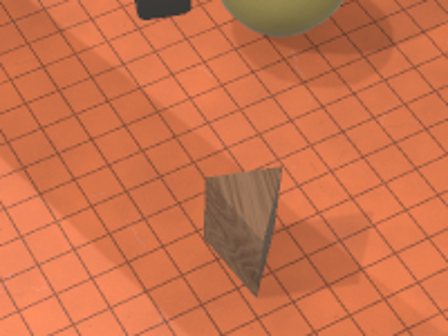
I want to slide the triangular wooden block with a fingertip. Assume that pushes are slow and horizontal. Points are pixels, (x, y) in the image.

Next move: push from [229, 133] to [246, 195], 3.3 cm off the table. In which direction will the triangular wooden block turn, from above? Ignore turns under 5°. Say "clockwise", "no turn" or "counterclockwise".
no turn
